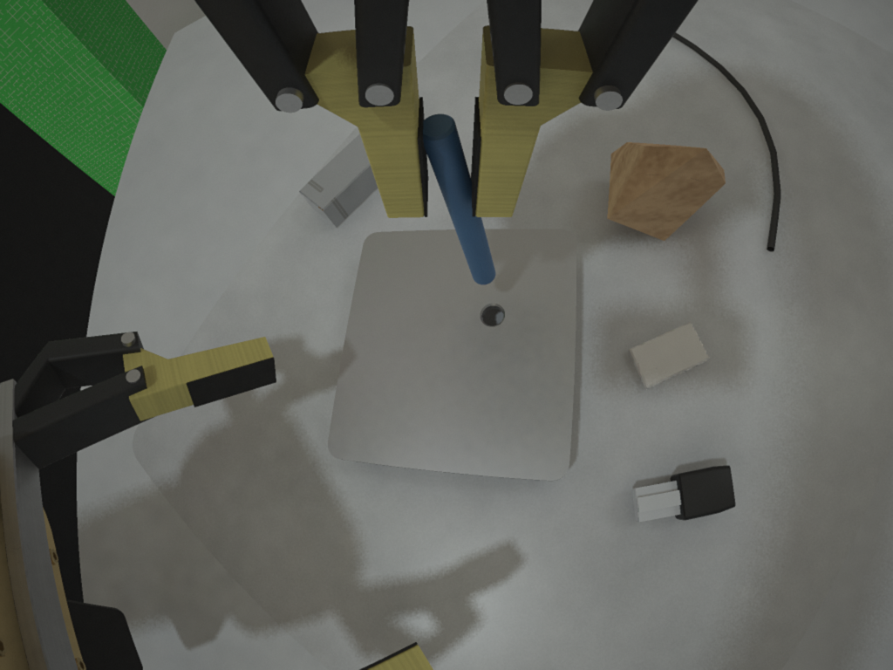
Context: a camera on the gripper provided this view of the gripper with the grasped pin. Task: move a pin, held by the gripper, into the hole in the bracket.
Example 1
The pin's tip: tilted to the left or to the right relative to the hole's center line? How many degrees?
1 deg left
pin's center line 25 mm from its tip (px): (471, 235)
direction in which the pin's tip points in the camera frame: [0.21, 0.32, 0.92]
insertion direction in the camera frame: [0.23, 0.32, 0.92]
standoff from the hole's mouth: 21 mm

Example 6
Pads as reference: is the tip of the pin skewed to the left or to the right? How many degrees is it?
11 deg right
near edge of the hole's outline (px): (495, 324)
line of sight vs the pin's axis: 27 deg
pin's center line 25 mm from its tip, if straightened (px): (470, 234)
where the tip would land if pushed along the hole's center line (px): (492, 300)
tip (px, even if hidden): (484, 275)
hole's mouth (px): (492, 314)

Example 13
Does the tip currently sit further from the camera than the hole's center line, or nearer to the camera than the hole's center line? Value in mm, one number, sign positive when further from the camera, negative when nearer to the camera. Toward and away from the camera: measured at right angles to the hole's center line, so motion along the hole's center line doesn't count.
+5

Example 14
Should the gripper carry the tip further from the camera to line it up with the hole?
no
